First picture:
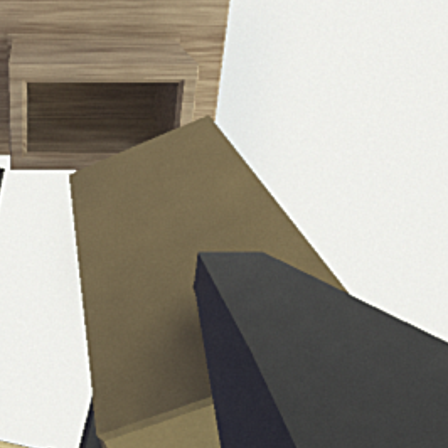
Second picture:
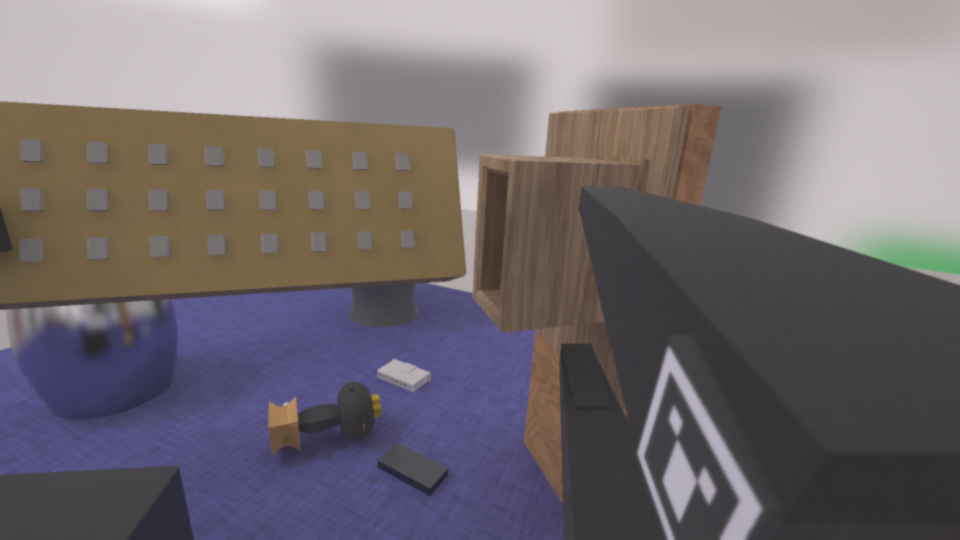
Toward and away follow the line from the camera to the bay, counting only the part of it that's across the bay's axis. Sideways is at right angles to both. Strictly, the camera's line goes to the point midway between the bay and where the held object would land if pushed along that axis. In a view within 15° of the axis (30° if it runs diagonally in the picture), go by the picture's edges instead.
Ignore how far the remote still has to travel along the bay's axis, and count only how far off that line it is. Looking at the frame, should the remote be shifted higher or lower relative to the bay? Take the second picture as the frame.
Lower
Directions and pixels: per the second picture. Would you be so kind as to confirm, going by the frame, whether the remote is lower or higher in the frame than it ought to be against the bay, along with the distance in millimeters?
Higher, 11 mm
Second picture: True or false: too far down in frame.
False
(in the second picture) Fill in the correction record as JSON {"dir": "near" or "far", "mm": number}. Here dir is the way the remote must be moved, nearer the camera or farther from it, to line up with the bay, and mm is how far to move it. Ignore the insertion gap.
{"dir": "far", "mm": 15}
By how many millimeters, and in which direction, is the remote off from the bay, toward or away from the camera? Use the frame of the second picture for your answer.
15 mm toward the camera
